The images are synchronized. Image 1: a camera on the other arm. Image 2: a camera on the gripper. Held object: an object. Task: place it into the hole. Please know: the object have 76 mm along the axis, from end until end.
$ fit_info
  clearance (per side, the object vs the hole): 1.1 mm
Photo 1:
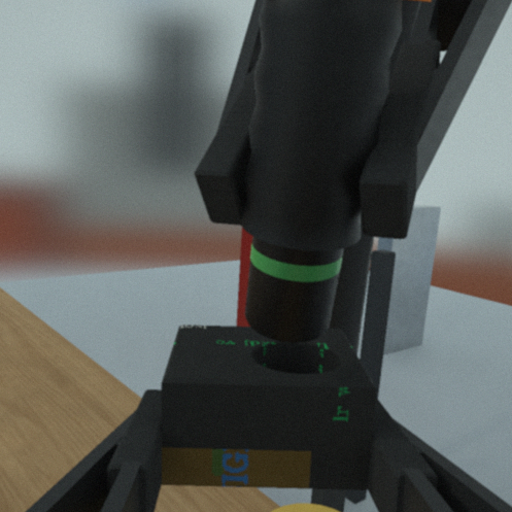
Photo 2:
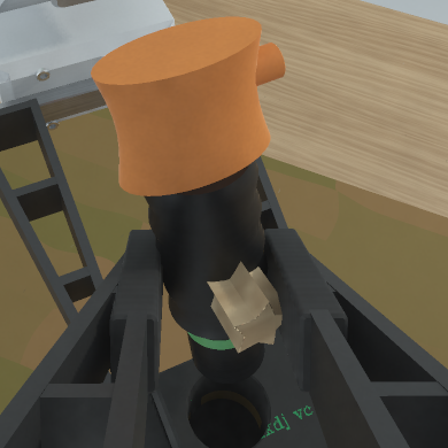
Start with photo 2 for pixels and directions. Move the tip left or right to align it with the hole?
Right

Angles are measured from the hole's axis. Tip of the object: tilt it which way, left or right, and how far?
10° to the left

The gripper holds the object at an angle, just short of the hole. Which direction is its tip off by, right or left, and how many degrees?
Right, 10 degrees

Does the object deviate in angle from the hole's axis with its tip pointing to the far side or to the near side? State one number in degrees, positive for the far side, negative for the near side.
-9

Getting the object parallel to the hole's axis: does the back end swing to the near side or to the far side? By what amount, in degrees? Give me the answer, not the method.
9° to the near side

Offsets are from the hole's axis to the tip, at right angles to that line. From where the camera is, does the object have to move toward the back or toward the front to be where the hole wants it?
front

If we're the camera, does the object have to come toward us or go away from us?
toward us
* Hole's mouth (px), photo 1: [296, 356]
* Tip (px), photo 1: [286, 320]
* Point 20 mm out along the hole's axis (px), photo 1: [302, 260]
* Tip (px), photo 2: [228, 351]
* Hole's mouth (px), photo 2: [228, 408]
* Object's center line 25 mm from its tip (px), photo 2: [215, 275]
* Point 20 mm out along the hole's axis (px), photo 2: [233, 371]
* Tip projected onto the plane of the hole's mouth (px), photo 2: [225, 370]
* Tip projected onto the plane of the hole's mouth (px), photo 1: [284, 369]

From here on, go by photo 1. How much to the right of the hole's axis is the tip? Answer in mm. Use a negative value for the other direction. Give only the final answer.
-2.4

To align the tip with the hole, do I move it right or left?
Right
